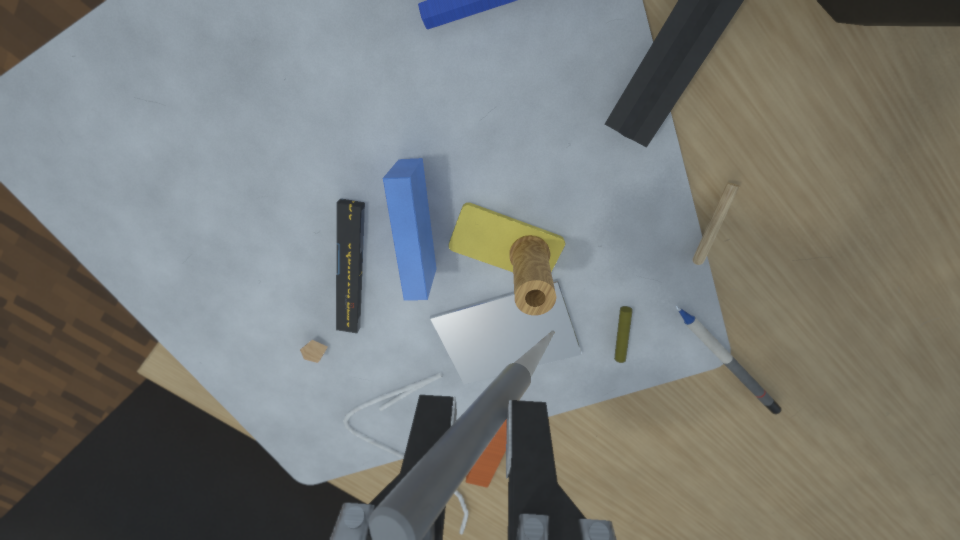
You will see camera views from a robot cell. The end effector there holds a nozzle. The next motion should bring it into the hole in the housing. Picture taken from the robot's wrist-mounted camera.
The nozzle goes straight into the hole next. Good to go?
No. Swing the nozzle's tail end 16.9° to the right and 21.5° away from the viewer, pivoting on its tip. Shift the nozzle 6 mm to the left and 7 mm away from the viewer. Then slide it straight in.
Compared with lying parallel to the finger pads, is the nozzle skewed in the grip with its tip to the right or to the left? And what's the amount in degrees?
21.2° right
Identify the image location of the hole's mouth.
(535, 298)
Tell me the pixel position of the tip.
(552, 332)
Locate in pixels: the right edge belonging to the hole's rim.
(545, 296)
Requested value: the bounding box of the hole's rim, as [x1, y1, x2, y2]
[525, 289, 545, 306]
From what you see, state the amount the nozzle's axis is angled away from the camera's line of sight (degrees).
22.2
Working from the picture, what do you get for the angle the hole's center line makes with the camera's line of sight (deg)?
32.5
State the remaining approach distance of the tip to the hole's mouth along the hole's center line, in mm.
42 mm
